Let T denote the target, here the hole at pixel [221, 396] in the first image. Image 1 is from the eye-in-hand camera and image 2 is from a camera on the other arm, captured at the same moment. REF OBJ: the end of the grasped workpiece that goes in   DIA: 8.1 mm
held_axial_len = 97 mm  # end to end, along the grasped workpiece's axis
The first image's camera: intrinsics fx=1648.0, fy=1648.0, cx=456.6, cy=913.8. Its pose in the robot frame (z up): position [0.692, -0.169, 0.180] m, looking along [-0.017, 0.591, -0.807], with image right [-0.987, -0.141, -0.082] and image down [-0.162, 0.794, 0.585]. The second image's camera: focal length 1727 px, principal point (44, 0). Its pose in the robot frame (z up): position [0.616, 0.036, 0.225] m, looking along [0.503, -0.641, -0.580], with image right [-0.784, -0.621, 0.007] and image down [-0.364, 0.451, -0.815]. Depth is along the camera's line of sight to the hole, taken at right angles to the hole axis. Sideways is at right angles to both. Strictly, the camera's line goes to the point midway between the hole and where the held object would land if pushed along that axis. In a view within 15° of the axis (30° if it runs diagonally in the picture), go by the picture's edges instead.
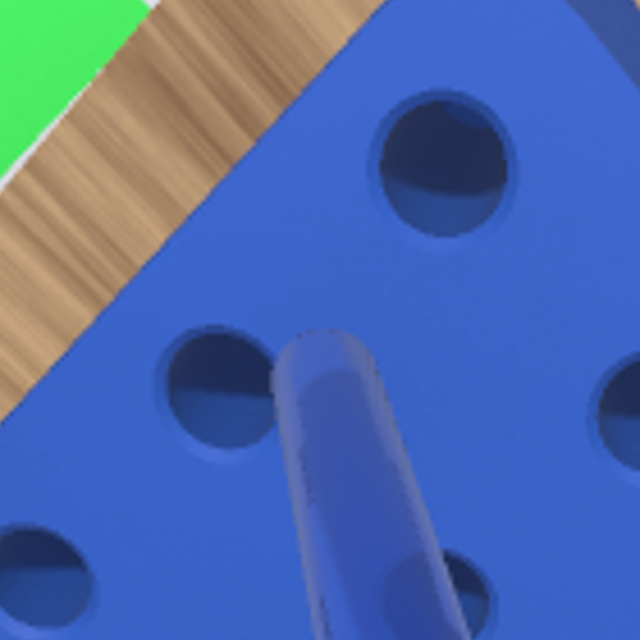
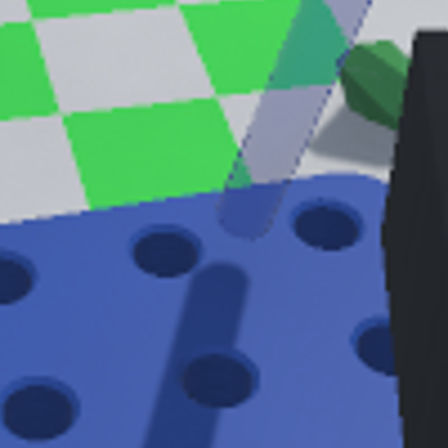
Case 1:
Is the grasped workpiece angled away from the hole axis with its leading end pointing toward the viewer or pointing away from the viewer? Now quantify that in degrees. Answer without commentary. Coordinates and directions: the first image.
Away, 7°
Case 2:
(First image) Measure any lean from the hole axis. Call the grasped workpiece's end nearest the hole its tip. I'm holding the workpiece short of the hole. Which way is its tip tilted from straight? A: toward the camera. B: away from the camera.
B
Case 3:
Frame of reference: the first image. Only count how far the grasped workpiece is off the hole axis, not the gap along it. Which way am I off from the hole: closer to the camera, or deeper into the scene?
Closer to the camera.
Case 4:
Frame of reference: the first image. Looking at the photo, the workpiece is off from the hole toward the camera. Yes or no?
Yes
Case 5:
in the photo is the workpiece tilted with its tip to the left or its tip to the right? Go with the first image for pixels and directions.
left
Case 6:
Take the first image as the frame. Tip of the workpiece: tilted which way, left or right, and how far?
11° to the left
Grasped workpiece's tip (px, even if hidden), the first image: (324, 378)
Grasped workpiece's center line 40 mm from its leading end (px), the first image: (381, 599)
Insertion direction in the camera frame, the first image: [0.08, -0.59, 0.81]
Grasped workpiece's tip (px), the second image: (241, 219)
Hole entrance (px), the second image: (165, 249)
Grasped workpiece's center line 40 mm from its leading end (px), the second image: (328, 18)
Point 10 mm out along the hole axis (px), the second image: (168, 198)
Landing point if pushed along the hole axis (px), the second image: (238, 257)
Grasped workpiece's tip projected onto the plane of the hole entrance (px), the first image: (338, 349)
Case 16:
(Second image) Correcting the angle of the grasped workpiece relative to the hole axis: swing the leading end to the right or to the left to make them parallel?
Right
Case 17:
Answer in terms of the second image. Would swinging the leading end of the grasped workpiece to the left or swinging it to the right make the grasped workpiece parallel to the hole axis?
Right
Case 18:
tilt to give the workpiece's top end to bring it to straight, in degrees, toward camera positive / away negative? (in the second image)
-5°
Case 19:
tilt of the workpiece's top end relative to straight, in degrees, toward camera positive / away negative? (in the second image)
+5°
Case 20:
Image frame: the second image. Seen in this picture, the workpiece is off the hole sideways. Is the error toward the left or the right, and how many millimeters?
Toward the right, 10.6 mm
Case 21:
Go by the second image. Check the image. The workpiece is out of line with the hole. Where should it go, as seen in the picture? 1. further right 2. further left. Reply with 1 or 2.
2
